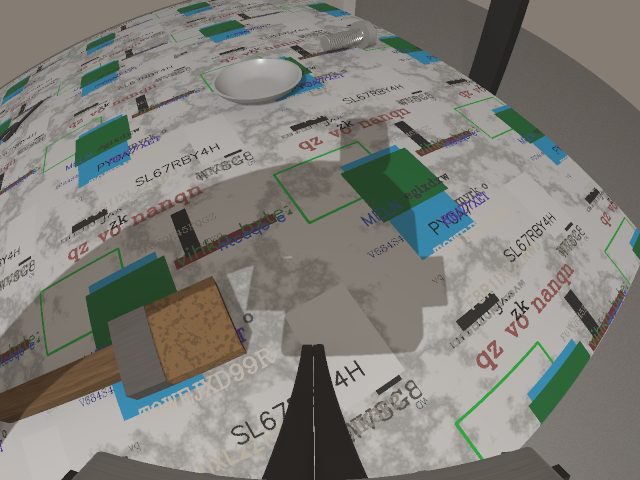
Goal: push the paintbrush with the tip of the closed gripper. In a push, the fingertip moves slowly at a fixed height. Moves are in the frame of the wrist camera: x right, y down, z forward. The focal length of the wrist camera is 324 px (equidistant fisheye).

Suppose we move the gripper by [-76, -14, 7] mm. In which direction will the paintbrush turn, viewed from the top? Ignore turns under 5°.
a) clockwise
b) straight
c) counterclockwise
c

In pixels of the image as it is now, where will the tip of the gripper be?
[179, 318]

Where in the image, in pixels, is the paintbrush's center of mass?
[116, 363]

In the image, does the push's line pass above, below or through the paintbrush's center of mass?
Above it
